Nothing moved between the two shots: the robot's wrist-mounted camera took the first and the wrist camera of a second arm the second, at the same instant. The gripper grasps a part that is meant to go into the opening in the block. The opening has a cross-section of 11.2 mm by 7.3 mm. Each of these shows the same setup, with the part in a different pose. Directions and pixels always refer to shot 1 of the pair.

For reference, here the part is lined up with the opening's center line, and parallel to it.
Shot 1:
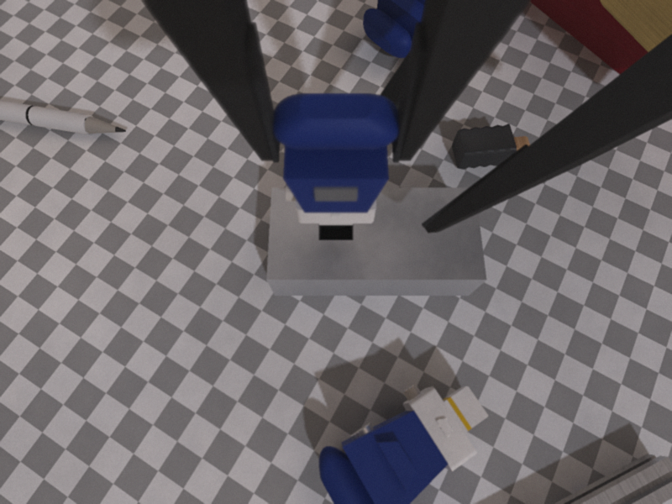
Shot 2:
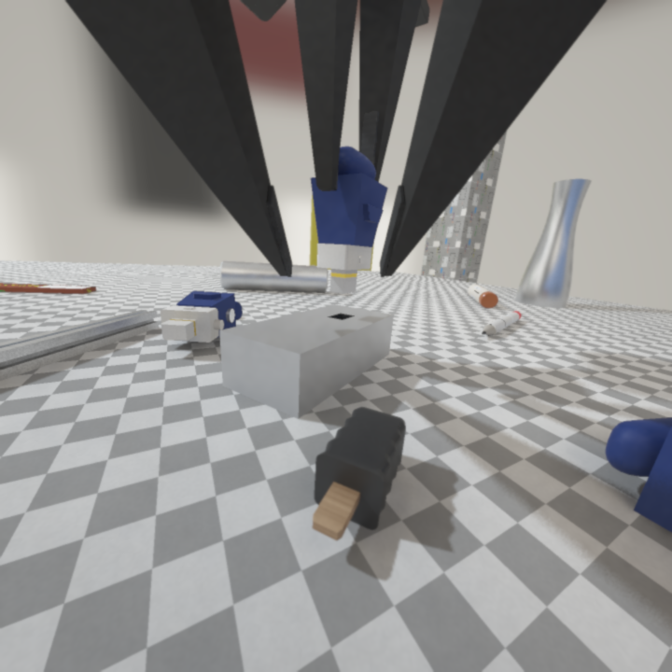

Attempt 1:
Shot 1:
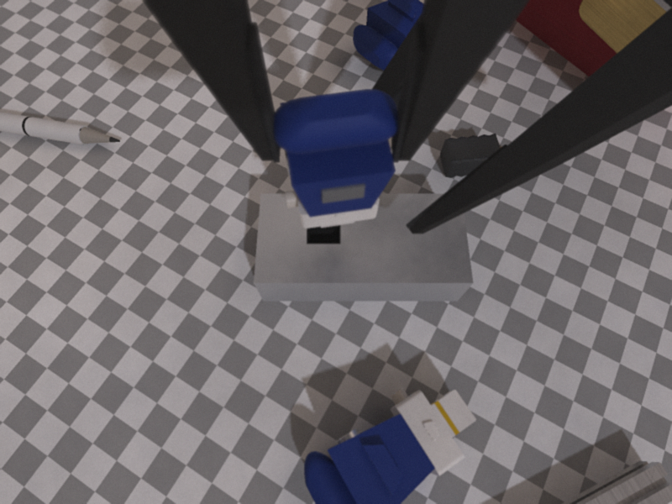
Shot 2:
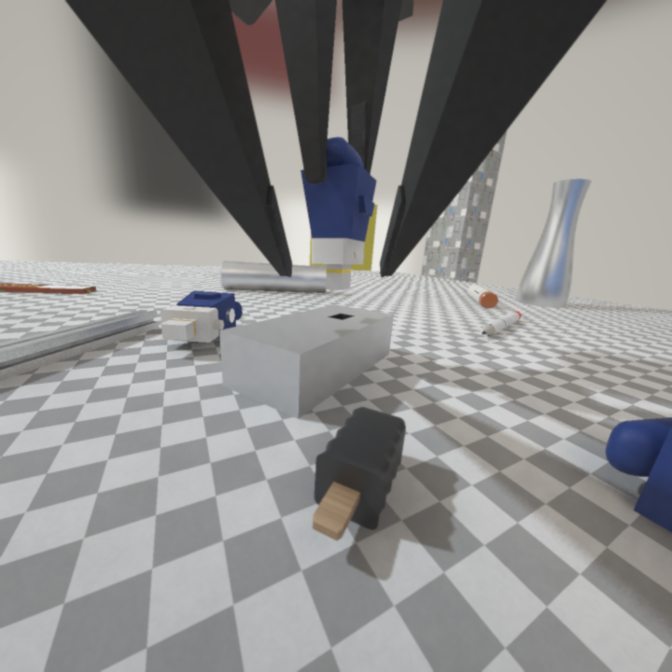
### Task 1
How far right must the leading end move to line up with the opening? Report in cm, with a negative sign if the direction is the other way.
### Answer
-0.4
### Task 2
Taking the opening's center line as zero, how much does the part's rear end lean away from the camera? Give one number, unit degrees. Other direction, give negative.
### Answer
-2.9
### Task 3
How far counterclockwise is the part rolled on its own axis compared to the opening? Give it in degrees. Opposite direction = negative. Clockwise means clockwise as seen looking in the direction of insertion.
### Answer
9.0
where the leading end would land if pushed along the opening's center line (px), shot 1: [336, 233]
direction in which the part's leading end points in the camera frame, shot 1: [0.00, 0.35, 0.94]
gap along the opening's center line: 1.3 cm

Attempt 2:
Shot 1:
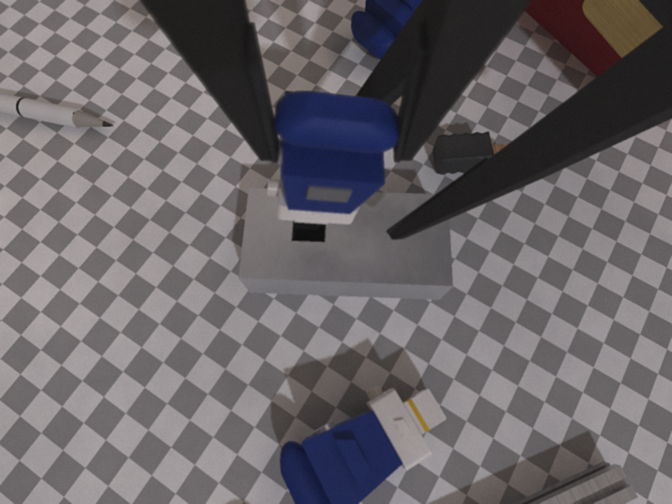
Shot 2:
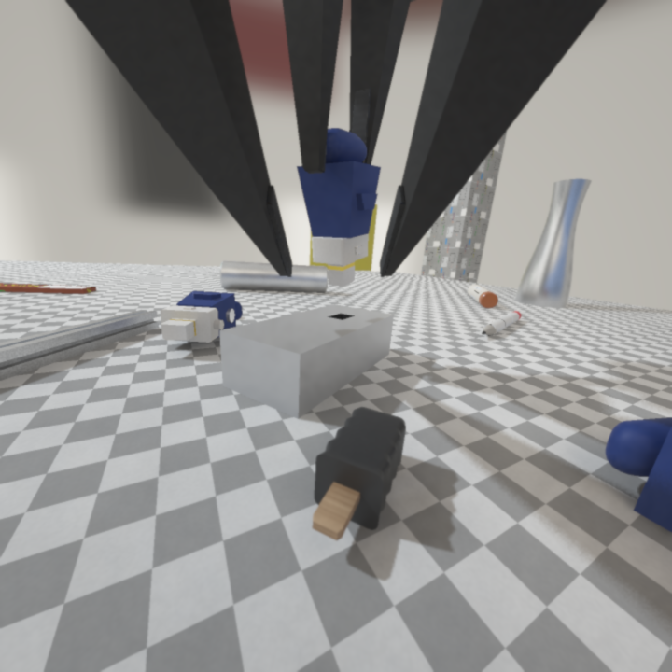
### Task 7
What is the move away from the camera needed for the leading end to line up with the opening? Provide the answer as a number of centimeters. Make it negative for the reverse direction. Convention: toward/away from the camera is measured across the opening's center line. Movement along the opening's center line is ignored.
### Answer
0.0
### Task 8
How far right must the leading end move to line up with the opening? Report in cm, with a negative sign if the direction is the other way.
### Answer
-0.2
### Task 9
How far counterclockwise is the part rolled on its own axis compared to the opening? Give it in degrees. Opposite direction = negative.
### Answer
2.2
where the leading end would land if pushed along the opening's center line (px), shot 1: [313, 231]
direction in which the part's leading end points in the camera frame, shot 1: [-0.17, 0.33, 0.93]
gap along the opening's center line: 1.5 cm

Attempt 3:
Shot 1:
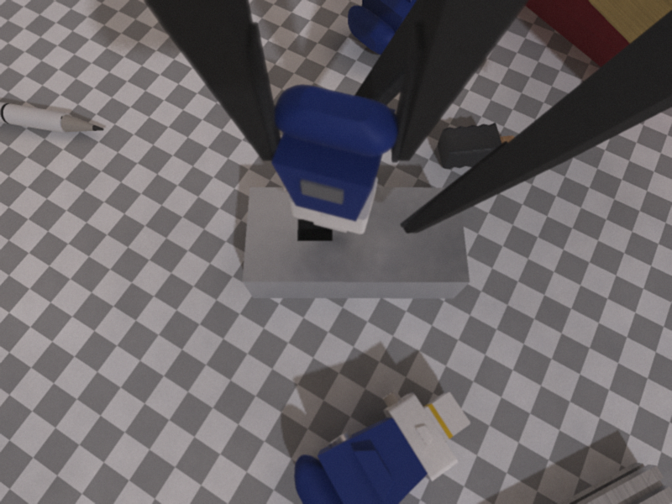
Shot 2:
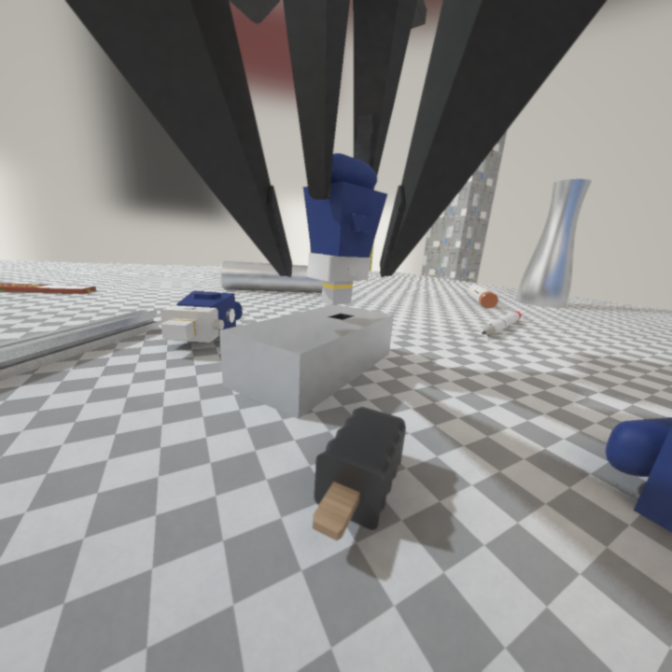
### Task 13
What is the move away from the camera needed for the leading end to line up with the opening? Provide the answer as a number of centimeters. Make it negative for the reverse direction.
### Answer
0.0
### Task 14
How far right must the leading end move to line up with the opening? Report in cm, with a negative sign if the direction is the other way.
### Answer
-0.6
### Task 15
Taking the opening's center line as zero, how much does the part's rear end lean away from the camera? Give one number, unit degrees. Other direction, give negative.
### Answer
1.6
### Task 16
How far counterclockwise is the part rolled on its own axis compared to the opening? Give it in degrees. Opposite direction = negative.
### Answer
-15.8
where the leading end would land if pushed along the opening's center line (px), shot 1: [333, 228]
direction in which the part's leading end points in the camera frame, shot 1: [-0.02, 0.38, 0.92]
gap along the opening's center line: 0.7 cm

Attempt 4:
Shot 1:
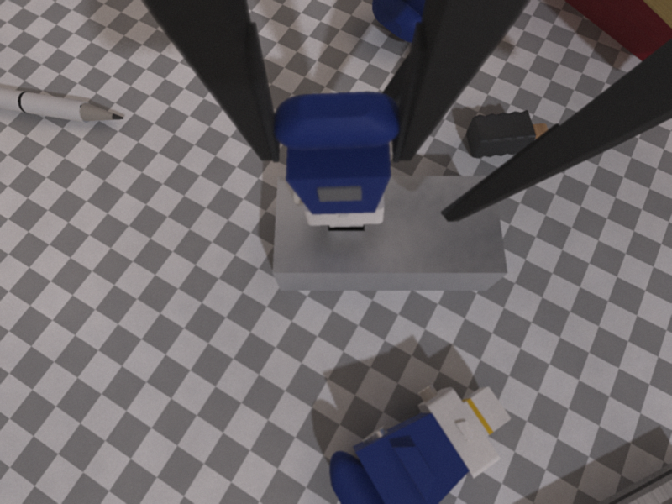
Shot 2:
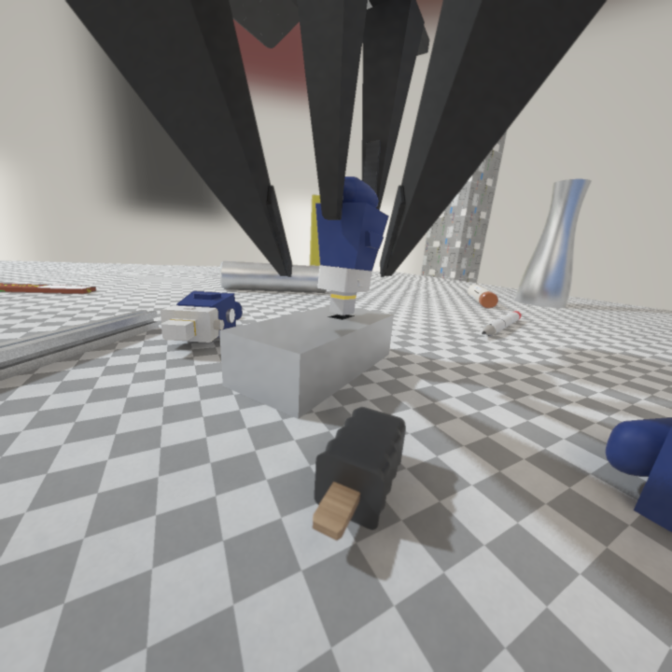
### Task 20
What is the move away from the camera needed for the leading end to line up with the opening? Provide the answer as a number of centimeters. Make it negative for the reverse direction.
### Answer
0.0
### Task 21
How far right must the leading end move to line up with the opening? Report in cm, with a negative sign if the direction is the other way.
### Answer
0.0
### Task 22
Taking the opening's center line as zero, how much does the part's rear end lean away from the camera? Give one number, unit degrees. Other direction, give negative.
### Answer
0.6
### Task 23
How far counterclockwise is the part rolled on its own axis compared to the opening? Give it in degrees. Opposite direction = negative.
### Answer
0.0
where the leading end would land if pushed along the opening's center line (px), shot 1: [346, 219]
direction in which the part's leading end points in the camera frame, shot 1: [0.07, 0.36, 0.93]
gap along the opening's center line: 0.2 cm
